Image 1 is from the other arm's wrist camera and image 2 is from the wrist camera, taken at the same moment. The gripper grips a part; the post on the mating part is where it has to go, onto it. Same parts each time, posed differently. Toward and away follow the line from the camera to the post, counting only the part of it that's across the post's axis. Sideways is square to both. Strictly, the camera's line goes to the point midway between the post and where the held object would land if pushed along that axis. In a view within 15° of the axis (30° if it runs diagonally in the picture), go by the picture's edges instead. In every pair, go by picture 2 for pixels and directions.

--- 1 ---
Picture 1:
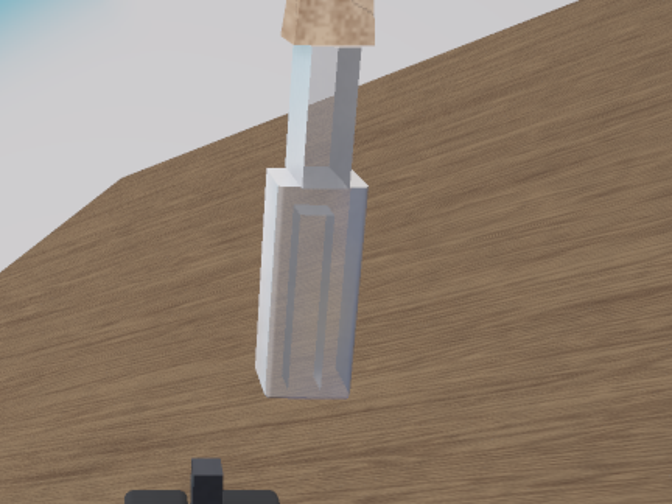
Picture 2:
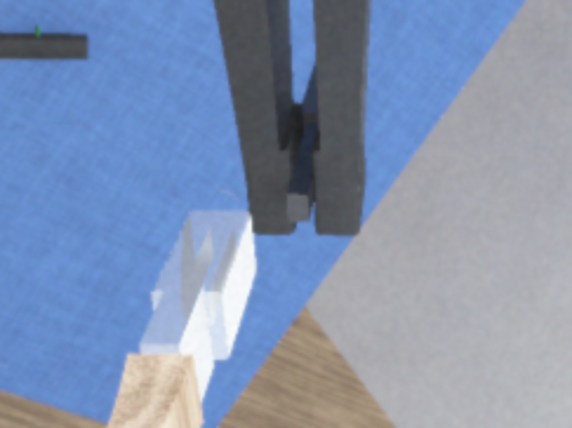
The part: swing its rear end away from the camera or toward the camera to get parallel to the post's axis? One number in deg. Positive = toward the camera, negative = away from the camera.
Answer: +1.0

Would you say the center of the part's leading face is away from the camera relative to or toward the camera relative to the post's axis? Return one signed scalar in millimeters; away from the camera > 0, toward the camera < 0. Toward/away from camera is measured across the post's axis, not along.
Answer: +4.3

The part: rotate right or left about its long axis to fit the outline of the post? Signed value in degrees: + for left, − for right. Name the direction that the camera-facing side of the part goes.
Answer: -1.0
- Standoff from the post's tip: 10.1 mm

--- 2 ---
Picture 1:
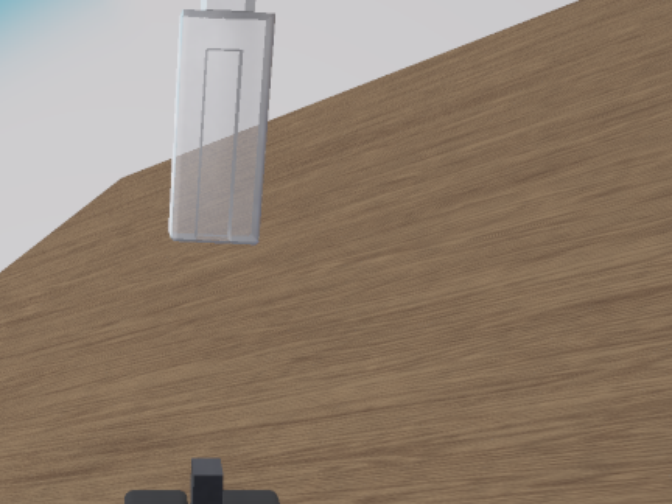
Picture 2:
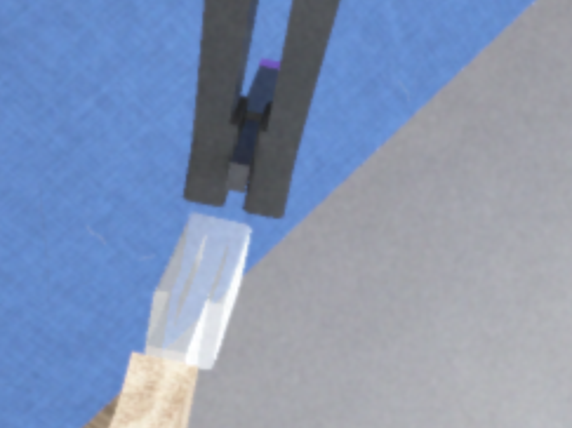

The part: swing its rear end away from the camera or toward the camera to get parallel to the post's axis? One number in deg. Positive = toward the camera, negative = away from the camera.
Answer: +8.4

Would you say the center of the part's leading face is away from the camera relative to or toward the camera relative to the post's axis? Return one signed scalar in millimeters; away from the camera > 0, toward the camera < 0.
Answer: +3.5

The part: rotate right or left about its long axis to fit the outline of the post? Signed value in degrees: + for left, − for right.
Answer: +0.7
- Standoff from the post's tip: 26.4 mm

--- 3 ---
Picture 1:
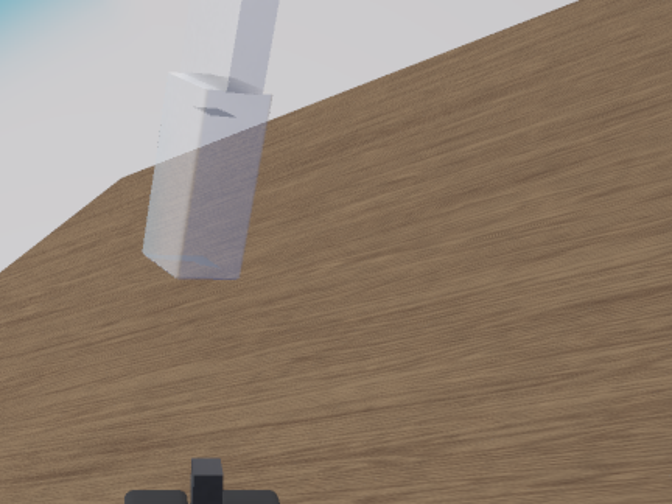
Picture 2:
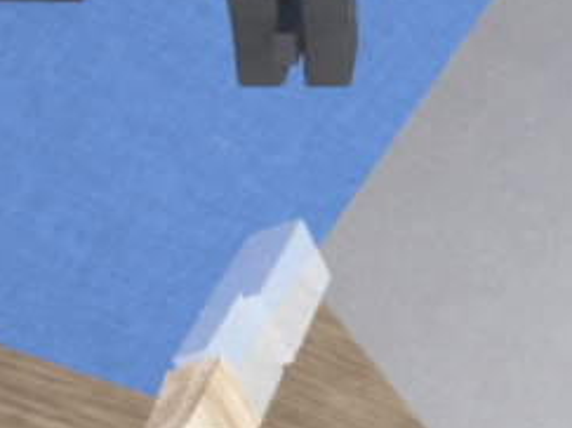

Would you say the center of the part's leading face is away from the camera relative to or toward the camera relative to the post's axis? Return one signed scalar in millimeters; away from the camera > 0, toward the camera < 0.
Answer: +26.9

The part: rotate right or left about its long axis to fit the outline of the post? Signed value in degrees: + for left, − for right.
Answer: -22.5
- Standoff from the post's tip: 16.7 mm

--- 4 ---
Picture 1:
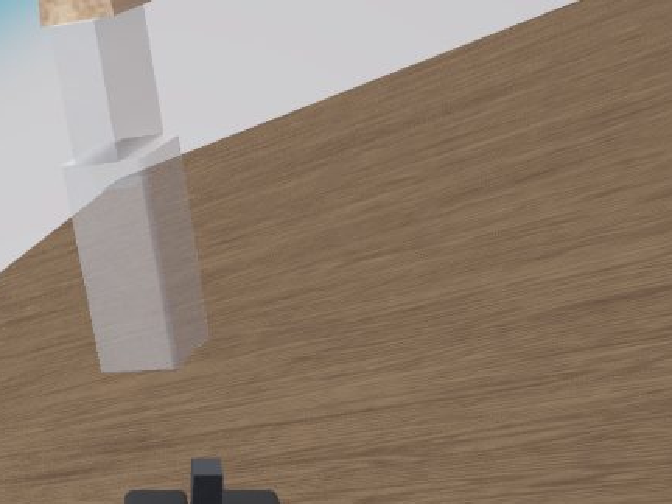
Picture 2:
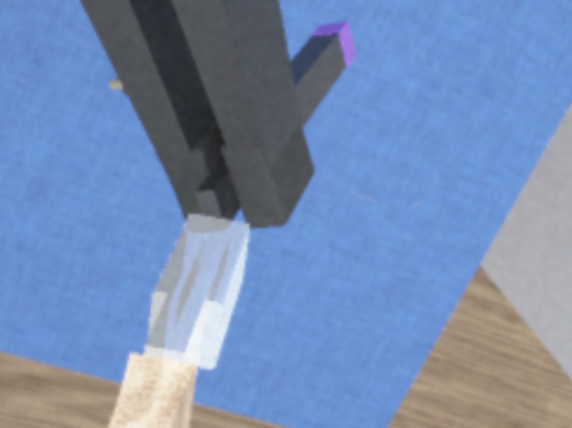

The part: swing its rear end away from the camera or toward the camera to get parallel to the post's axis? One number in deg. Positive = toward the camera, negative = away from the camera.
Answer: -7.2

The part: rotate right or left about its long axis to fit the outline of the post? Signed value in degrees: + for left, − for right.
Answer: +22.3
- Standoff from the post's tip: 13.3 mm

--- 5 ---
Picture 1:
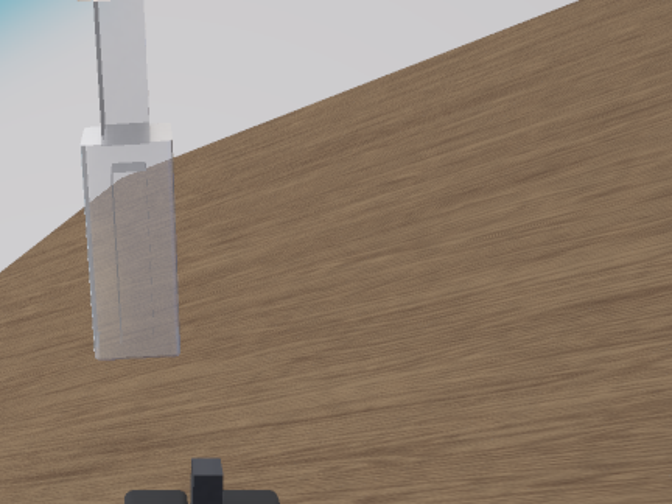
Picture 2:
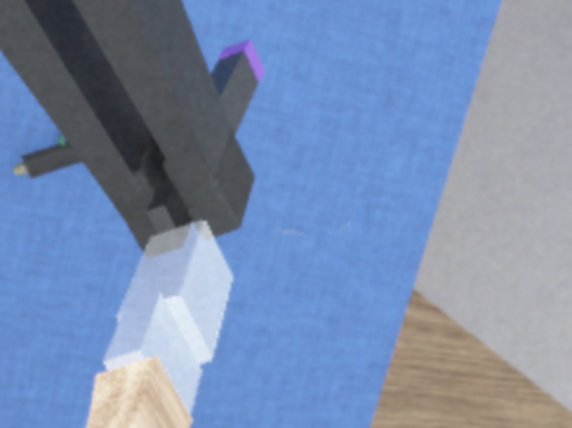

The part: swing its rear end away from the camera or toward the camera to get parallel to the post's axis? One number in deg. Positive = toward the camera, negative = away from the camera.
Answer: -2.6

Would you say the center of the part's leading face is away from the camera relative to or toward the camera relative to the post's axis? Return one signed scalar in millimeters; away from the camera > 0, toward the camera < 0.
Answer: -4.9

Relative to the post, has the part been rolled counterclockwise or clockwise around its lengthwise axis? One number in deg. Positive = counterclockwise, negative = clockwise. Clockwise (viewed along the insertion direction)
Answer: -1.0
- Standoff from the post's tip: 14.7 mm
